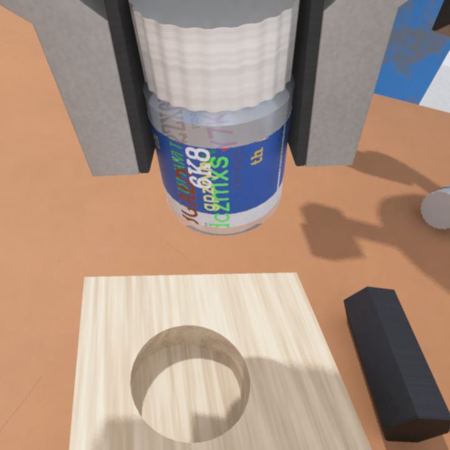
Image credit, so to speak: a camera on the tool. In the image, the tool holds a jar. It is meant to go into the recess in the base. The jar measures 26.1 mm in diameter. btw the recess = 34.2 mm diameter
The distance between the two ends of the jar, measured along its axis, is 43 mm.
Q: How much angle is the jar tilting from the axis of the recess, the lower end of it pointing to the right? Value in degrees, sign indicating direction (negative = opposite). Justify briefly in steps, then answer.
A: Lower end at (223, 196)
30 mm back along its center line: (218, 75)
If it were straight, that would be at (256, 67)
The difference has a component of 33.1 px to the left
At about 5.66 px/mm, that's 33.1 / 5.66 = 5.8 mm
Its back end leans asin(5.8 / 30) = 11° that way, so its lower end points to the right
=> 11
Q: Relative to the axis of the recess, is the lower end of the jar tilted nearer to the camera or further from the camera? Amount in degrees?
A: 11° further
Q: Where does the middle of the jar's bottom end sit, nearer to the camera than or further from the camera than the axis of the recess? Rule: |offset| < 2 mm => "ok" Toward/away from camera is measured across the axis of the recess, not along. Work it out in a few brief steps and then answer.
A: Lower end at (223, 196), recess at (191, 377)
Gap along the axis ≈ 51.2 mm
Pushed straight in, it lands at (191, 321)
Its miss has a component of 53.7 px further from the camera
Scale that way ≈ 2.99 px/mm
Offset = 53.7 / 2.99 = 18.0 mm
=> Further
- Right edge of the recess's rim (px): (249, 393)
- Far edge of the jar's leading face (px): (231, 165)
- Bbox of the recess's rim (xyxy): [130, 325, 249, 442]
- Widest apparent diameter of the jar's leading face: 95 px
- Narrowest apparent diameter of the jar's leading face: 69 px
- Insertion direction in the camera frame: [-0.20, 0.73, 0.65]
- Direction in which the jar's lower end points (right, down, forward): [0.03, 0.63, 0.77]
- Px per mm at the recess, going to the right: 3.5
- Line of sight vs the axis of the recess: 27°
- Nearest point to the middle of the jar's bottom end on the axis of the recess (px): (229, 254)
